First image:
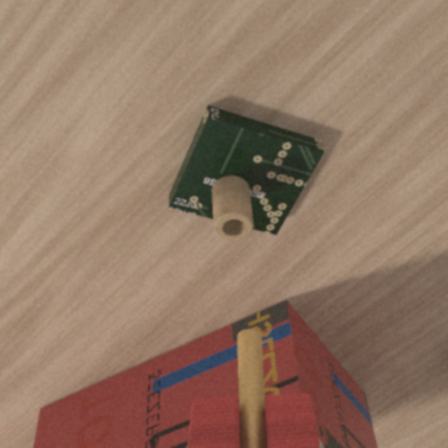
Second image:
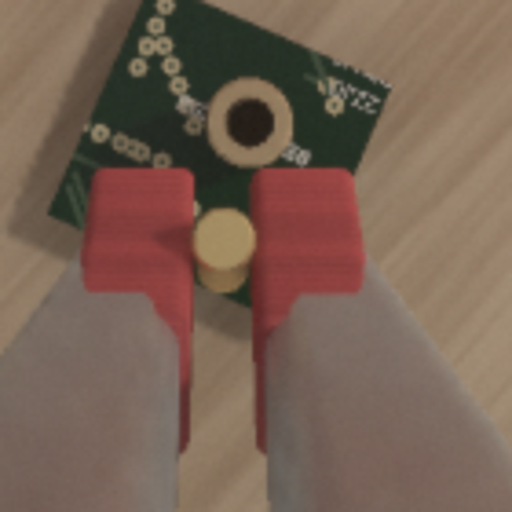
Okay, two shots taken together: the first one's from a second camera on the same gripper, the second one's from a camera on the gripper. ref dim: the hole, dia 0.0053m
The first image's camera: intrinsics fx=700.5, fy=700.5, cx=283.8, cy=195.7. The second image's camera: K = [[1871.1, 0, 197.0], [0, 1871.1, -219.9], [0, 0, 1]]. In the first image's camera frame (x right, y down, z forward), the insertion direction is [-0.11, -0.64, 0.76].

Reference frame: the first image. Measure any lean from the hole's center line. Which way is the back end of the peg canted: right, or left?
It's canted left.
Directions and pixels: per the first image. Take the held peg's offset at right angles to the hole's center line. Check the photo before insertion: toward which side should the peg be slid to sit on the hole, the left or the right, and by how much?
The left, 1.3 mm
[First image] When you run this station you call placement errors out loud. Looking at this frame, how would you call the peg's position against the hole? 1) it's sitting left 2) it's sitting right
2
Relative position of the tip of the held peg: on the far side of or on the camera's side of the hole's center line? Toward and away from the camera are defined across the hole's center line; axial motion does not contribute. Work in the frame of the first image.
camera's side
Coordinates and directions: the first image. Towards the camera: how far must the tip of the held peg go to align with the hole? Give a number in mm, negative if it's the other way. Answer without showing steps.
-12.7
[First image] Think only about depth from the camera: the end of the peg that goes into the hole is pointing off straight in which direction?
Toward the camera
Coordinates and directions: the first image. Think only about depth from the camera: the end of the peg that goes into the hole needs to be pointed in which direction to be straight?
Away from the camera
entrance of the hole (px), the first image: (233, 228)
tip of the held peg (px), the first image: (249, 334)
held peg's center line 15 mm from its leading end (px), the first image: (252, 412)
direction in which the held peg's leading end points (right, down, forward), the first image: [-0.07, -0.72, 0.69]
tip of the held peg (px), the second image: (222, 266)
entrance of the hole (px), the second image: (248, 122)
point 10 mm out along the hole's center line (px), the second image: (245, 120)
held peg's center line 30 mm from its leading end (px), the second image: (222, 241)
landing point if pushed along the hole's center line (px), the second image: (239, 244)
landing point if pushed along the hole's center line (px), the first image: (236, 186)
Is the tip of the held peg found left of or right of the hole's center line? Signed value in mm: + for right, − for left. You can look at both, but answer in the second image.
-1.0
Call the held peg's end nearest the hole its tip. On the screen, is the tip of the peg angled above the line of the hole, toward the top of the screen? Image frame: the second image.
No
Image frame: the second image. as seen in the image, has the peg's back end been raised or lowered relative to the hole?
it's been raised.
